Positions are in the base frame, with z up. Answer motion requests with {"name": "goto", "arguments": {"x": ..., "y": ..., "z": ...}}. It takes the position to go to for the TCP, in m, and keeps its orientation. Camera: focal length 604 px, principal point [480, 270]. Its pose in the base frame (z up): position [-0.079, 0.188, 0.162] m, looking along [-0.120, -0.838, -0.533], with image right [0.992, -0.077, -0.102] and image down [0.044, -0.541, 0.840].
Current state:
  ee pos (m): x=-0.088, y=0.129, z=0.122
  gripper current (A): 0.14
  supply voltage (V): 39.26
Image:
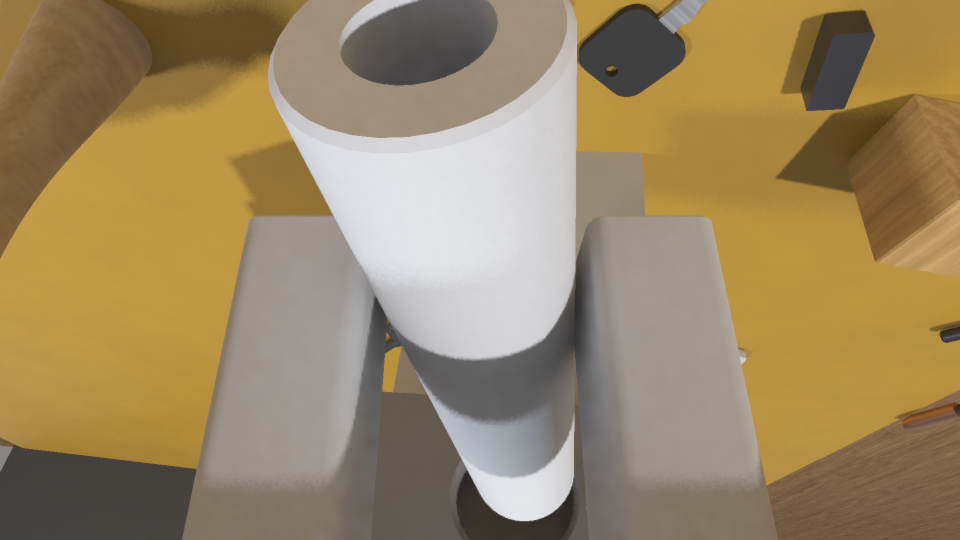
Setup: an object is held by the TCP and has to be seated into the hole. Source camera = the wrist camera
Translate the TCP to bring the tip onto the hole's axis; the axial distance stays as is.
{"name": "goto", "arguments": {"x": -0.090, "y": 0.129, "z": 0.126}}
